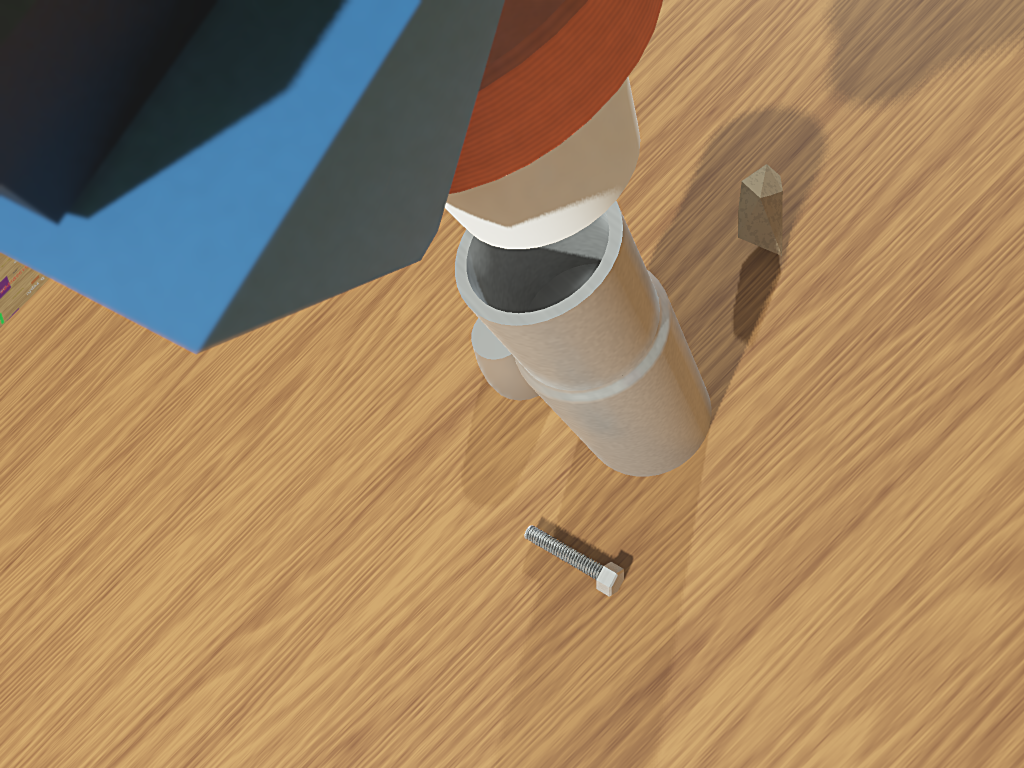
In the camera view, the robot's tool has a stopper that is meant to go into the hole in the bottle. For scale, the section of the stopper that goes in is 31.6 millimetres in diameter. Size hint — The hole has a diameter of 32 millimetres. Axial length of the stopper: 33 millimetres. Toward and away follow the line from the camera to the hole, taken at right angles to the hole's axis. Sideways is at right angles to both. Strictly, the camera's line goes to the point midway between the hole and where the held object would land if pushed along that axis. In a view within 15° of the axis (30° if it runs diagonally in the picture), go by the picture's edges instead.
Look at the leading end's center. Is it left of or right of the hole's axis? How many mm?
8.1 mm right
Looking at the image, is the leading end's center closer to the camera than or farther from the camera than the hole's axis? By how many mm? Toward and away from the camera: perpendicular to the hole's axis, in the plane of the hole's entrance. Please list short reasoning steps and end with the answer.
Leading end at (542, 165), hole at (534, 245)
Gap along the axis ≈ 38.4 mm
Pushed straight in, it lands at (615, 298)
Its miss has a component of 87.9 px closer to the camera
Scale that way ≈ 3.96 px/mm
Offset = 87.9 / 3.96 = 22.2 mm
=> 22.2 mm closer
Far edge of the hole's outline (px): (507, 198)
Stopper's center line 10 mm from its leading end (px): (515, 115)
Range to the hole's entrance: 14.8 cm
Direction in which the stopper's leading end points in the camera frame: [0.40, 0.40, 0.83]
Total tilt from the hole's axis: 0 degrees
